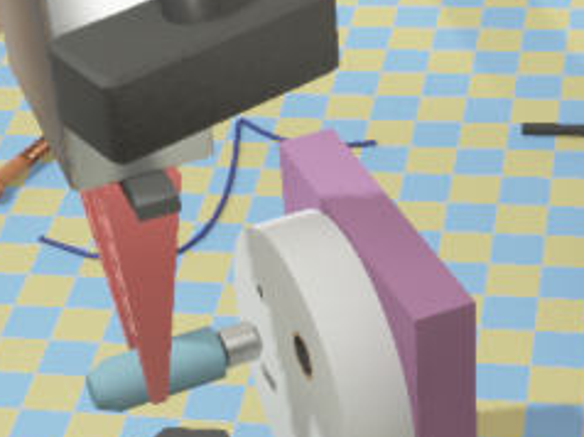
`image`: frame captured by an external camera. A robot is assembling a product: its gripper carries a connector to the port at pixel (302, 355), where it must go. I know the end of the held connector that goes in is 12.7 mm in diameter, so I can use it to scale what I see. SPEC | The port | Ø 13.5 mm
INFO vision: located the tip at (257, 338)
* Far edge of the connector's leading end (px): (253, 339)
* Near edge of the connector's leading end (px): (260, 337)
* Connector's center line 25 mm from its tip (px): (183, 362)
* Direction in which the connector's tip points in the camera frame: [0.93, -0.30, 0.23]
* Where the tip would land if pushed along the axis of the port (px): (283, 330)

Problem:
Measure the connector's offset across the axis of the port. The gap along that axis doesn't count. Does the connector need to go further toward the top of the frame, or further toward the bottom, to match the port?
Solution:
Further toward the bottom

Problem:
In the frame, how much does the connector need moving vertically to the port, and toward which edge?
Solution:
9.3 mm, toward the bottom edge

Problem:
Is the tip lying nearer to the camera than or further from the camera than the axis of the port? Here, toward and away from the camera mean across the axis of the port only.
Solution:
Further
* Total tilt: 2 degrees
